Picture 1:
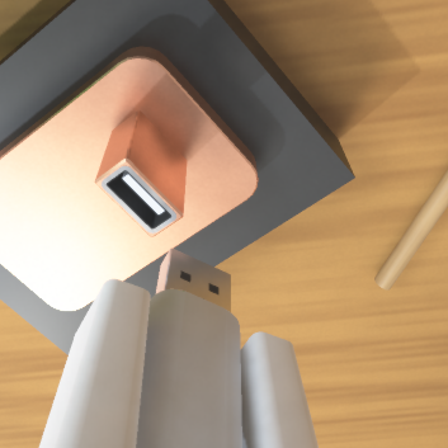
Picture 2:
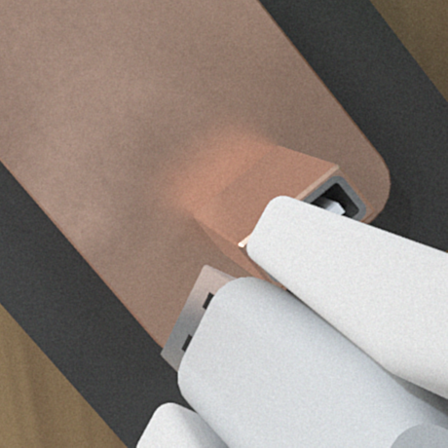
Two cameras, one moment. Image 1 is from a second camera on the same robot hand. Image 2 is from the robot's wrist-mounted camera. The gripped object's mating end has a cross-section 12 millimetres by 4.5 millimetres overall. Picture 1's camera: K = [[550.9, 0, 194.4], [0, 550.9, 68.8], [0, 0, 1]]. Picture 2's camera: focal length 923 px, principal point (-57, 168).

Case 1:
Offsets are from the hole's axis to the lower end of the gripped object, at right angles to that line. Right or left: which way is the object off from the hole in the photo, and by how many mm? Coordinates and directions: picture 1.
Right, 11 mm
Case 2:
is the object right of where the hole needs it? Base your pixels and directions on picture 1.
yes
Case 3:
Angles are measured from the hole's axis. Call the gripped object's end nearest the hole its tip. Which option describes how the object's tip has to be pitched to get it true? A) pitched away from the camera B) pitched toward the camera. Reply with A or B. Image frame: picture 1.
B
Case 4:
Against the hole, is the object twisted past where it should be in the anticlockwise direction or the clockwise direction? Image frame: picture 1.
anticlockwise
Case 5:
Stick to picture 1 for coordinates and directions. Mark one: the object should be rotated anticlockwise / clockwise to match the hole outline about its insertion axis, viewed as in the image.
clockwise
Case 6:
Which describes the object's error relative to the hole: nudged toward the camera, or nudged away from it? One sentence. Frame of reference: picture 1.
It's nudged away from the camera.
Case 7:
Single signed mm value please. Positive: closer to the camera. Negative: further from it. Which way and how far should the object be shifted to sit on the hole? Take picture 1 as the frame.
12
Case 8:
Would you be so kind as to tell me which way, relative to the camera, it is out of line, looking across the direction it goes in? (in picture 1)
Away from the camera
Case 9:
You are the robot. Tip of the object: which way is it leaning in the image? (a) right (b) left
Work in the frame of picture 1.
a
